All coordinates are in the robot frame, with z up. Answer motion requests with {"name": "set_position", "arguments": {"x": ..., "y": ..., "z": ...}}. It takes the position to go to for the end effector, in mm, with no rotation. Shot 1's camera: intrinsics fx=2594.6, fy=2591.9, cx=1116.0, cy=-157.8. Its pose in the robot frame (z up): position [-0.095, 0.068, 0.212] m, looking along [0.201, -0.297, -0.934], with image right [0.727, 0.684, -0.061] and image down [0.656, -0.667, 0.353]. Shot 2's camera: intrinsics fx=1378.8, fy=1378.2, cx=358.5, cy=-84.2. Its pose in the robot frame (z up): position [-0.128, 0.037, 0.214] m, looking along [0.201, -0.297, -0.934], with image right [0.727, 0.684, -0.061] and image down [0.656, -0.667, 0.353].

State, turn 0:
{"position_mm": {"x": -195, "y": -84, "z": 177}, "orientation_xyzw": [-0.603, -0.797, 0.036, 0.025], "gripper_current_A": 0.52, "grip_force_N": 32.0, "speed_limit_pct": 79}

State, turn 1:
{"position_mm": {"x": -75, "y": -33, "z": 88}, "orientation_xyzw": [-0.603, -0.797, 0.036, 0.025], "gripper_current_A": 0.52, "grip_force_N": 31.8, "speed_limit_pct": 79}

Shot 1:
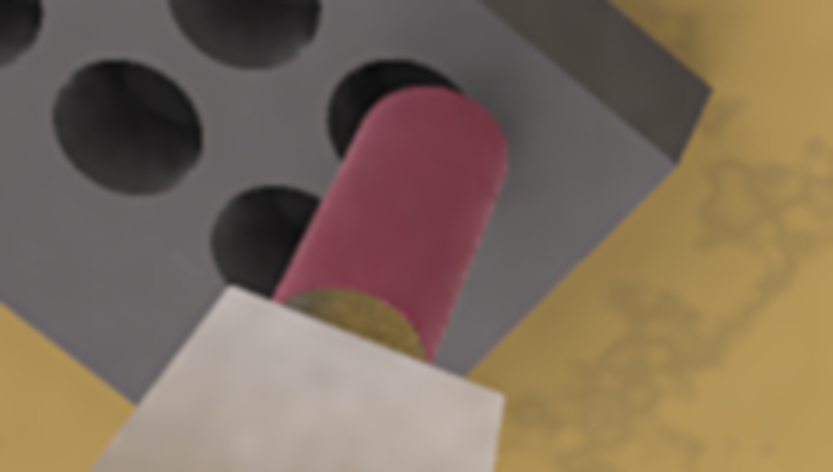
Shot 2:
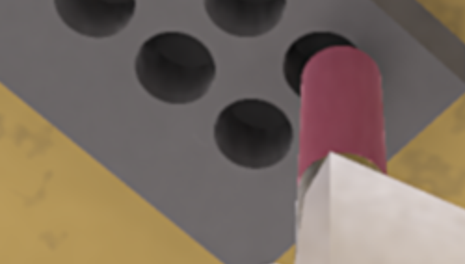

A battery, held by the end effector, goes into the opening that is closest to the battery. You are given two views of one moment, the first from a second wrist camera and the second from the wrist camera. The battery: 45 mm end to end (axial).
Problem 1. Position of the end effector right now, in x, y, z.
{"x": -75, "y": -33, "z": 88}
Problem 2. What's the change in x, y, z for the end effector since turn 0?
{"x": 120, "y": 51, "z": -89}
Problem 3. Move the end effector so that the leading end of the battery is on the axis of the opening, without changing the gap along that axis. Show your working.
Now at {"x": -75, "y": -33, "z": 88}
Move by {"x": -3, "y": -1, "z": 0}
x: -75 - 3 = -78
y: -33 - 1 = -34
z: 88 + 0 = 88
=> {"name": "set_position", "arguments": {"x": -78, "y": -34, "z": 88}}
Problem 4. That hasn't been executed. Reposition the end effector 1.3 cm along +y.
{"name": "set_position", "arguments": {"x": -75, "y": -20, "z": 88}}
